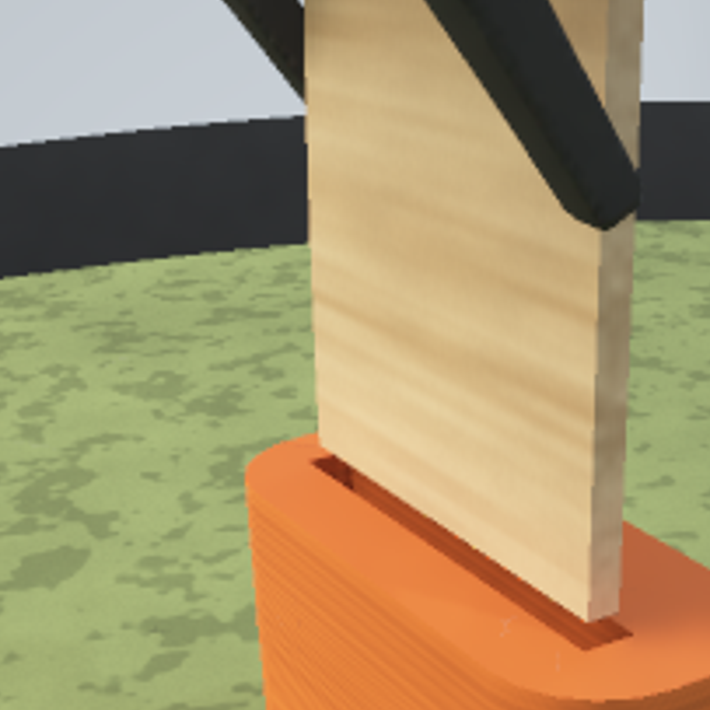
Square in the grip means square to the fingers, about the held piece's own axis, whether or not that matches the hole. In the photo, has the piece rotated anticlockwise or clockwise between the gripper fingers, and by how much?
It has rotated 7° anticlockwise between the fingers.

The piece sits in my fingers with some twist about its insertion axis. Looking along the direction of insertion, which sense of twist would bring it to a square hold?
Clockwise
